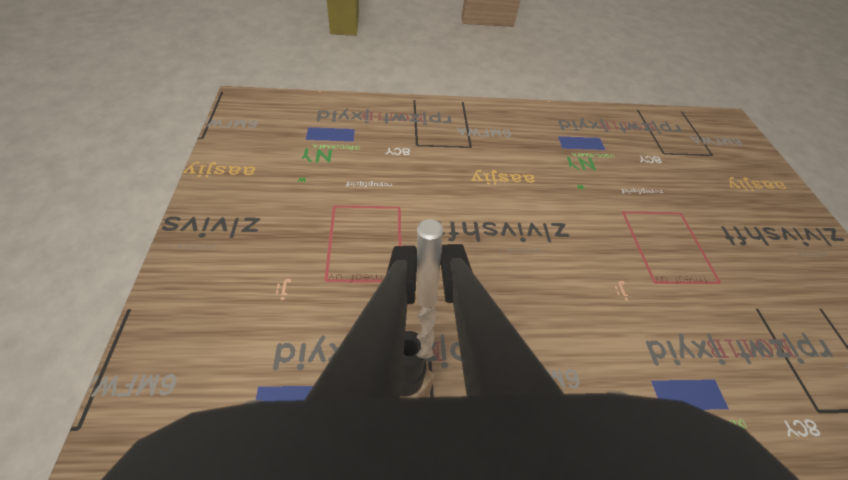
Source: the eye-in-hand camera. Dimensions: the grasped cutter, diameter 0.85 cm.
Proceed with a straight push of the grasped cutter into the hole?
No. Tilt the grasped cutter's upper end 4 deg to the right, pivoting on its leading end. Shift the grasped cutter 8.6 mm to the left and 5.3 mm away from the viewer. Then push it straight in.
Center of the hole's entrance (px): (409, 347)
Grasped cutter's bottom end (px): (424, 354)
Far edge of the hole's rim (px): (410, 339)
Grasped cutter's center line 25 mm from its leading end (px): (425, 333)
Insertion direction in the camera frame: [-0.07, 0.60, 0.80]
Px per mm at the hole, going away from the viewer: 1.8
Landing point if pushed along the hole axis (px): (423, 360)
